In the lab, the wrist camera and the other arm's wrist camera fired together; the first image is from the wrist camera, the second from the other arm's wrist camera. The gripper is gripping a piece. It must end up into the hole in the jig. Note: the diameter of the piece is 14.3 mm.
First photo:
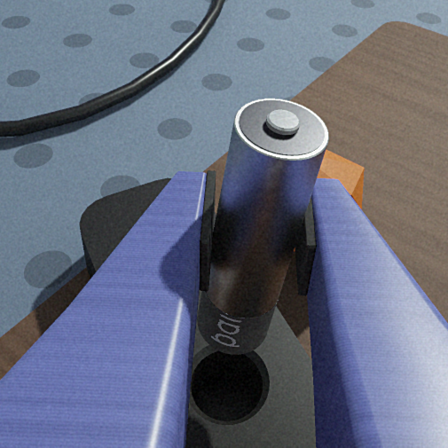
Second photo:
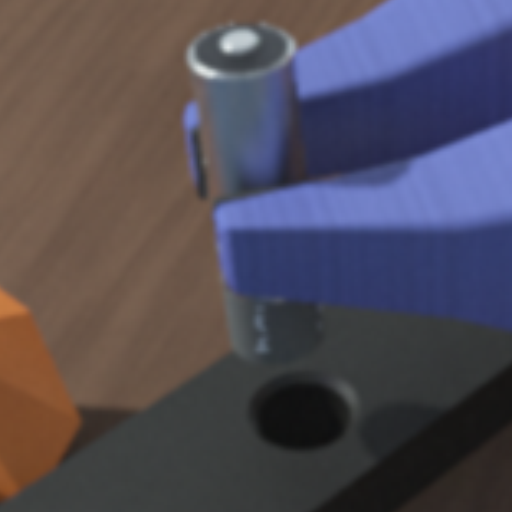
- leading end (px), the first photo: [232, 321]
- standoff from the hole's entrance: 16.8 mm
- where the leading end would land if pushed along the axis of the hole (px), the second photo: [284, 412]
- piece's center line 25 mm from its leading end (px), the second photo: [260, 202]
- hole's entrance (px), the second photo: [303, 410]
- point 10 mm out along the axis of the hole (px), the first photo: [228, 354]
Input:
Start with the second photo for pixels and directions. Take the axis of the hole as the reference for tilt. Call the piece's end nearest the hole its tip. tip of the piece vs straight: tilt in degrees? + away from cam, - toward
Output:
-5.9°
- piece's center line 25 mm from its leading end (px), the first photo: [253, 238]
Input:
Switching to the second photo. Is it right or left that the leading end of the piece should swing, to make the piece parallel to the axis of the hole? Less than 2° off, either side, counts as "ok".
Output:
ok
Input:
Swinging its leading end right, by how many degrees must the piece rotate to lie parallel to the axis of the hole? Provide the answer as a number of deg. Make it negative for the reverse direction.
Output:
-1.4
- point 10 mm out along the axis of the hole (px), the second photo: [300, 366]
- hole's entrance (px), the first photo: [227, 380]
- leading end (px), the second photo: [277, 337]
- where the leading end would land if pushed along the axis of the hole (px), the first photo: [229, 366]
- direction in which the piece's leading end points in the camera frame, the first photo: [-0.16, 0.80, 0.58]
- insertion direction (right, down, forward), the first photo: [-0.06, 0.80, 0.59]
